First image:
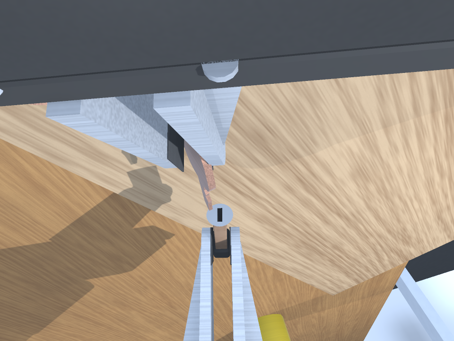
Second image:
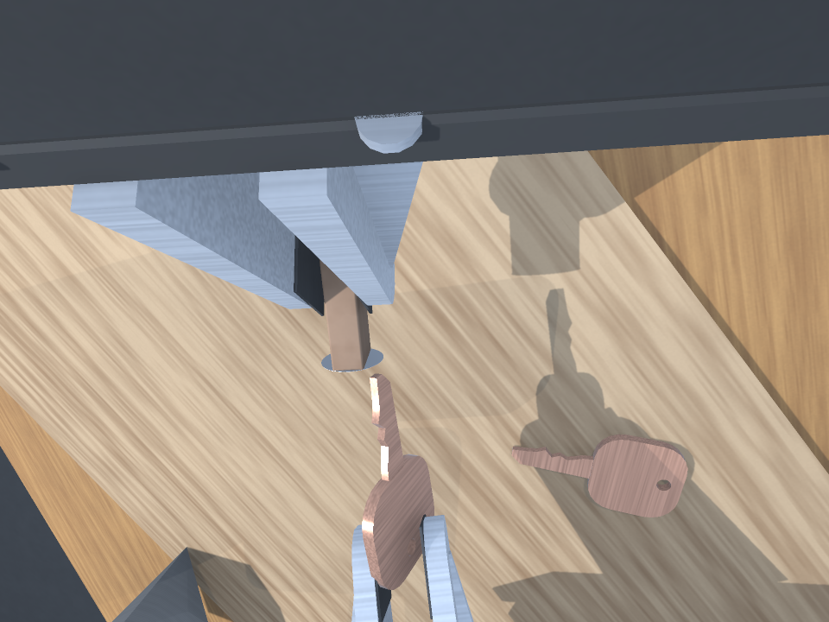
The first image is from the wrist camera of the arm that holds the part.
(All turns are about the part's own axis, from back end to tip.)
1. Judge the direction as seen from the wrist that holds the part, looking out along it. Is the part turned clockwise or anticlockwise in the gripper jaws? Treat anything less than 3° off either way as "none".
Anticlockwise
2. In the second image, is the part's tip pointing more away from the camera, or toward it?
Toward
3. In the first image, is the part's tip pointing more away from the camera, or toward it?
Away
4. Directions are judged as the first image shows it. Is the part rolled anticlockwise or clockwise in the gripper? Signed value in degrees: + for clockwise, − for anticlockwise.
-27.9
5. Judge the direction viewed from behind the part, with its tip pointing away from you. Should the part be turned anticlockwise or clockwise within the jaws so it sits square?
Clockwise
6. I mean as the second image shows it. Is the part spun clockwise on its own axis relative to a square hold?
Yes
